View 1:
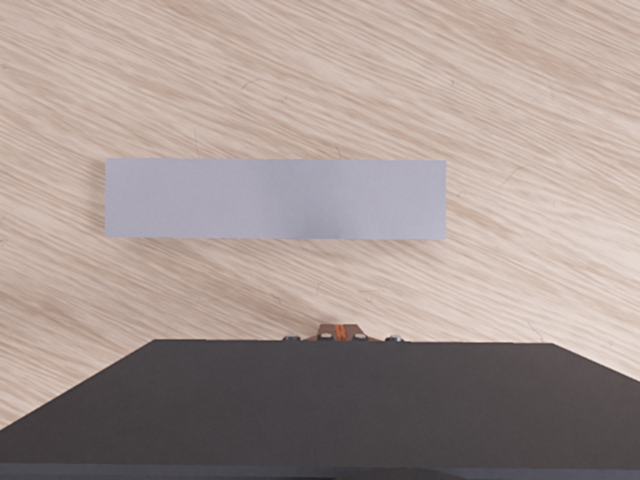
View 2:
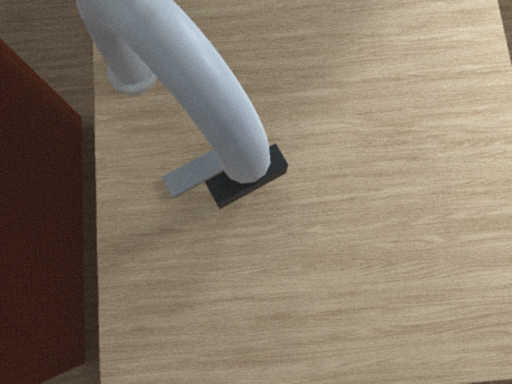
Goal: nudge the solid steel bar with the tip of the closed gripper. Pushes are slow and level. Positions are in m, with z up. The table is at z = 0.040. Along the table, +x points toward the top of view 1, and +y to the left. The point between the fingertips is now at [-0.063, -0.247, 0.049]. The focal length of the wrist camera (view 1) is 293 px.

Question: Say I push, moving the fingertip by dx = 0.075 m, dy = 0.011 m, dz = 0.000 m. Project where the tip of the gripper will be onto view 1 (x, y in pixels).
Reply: [318, 191]

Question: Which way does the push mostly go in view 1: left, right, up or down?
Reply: up

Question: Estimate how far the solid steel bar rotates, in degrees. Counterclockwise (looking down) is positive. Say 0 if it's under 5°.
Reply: 16

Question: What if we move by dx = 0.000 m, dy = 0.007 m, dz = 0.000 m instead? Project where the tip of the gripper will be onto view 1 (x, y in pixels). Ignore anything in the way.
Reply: [326, 333]

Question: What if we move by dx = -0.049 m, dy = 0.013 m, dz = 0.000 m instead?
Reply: [314, 427]

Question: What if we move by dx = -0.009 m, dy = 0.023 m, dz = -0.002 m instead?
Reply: [295, 350]
